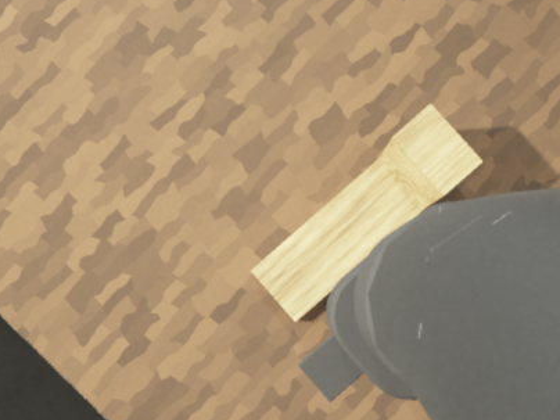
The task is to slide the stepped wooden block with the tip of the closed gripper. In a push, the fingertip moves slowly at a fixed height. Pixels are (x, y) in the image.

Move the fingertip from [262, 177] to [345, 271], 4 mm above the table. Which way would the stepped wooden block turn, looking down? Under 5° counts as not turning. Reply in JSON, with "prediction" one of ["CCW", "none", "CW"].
{"prediction": "CCW"}
